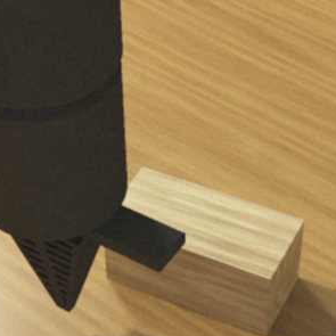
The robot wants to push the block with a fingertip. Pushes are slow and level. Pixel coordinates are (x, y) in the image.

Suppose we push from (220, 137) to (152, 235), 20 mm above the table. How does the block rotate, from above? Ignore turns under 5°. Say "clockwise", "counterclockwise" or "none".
counterclockwise
